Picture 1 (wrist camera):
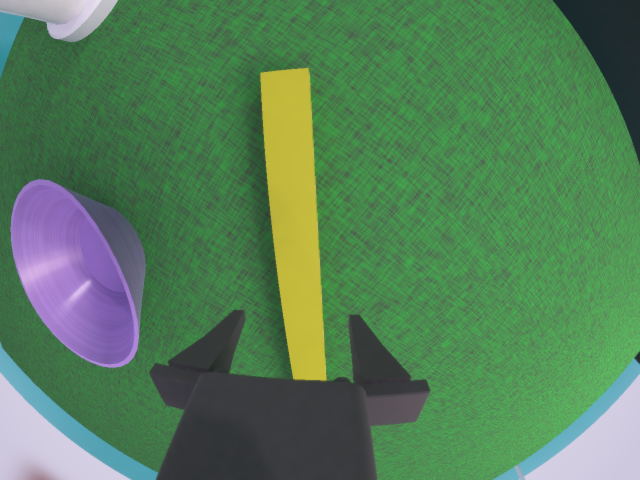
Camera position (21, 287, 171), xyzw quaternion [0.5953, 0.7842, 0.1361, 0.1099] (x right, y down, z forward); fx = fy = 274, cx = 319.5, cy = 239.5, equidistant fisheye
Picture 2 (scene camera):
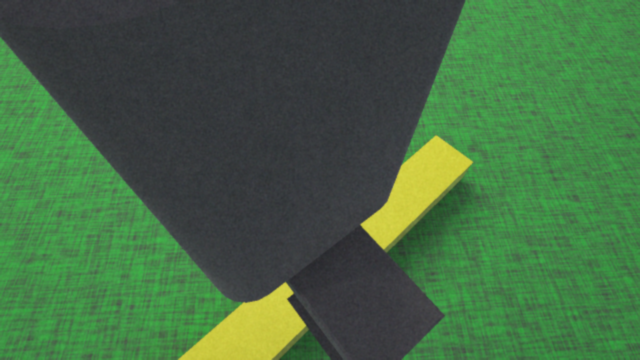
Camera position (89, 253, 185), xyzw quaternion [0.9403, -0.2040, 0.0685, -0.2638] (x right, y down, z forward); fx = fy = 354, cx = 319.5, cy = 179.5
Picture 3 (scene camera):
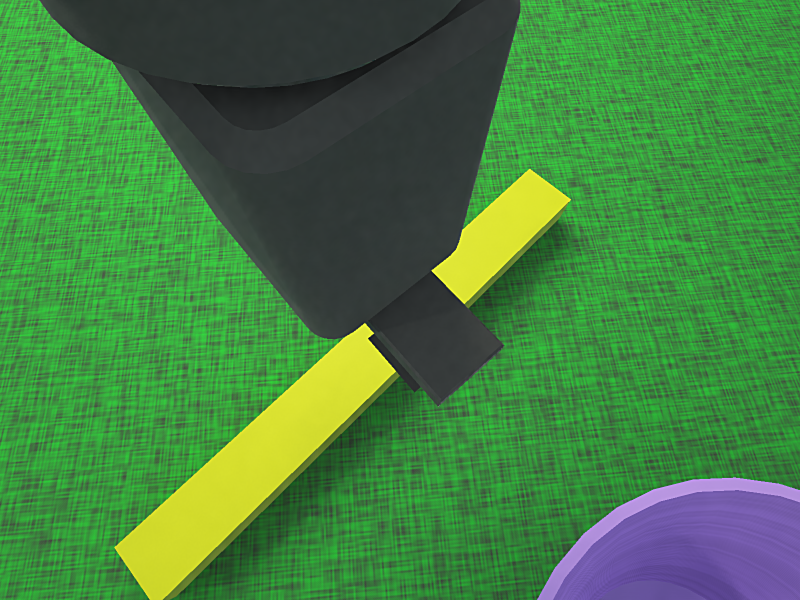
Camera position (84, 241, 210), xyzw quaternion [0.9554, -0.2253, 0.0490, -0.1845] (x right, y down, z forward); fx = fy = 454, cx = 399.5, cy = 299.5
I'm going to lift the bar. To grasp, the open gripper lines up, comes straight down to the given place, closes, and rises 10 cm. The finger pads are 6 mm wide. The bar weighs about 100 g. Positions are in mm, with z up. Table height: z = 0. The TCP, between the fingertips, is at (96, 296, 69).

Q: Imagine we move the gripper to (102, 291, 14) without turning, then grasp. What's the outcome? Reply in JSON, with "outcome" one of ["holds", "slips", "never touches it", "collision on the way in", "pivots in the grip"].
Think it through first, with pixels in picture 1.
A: Open fingertips: (257, 269) and (331, 272)
Their height above the table: 14 mm
Way in: clear.
The fingers overlap it by 4 mm from their tips.
Width at the pads: 26 mm
Once gripped, the pads press on it head-on.
Weight: about 100 g
Center of mass: (299, 268), 1 mm horizontally from the middle of where it's gripped
The pads can hold that.
Answer: {"outcome": "holds"}

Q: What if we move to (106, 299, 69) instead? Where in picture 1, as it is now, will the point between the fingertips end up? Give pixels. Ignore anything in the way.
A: (297, 334)

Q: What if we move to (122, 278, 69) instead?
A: (250, 347)
